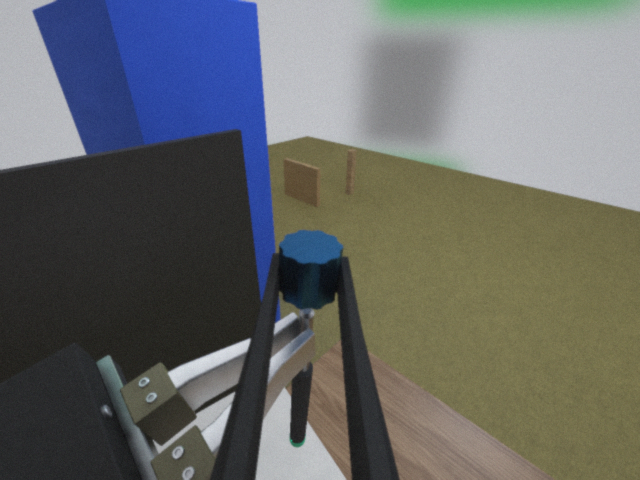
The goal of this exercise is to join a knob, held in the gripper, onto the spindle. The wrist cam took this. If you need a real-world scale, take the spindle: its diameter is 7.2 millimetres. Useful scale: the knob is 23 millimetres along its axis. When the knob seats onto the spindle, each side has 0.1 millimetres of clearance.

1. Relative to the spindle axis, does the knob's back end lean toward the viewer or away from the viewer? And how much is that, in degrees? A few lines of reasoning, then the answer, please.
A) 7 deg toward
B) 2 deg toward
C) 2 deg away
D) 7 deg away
If it were straight, the knob would be seen about 43° from end-on
It's seen about 50° from end-on
Its back end leans 50 - 43 = 7° away from the viewer, so its leading end points toward the viewer
Answer: D
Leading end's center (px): (308, 289)
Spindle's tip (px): (306, 310)
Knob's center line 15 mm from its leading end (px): (310, 261)
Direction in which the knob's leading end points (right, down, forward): [-0.06, 0.85, 0.52]
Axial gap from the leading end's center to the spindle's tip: 14.5 mm
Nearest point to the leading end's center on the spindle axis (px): (308, 289)
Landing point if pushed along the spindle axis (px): (307, 310)
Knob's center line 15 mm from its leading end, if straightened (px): (310, 264)
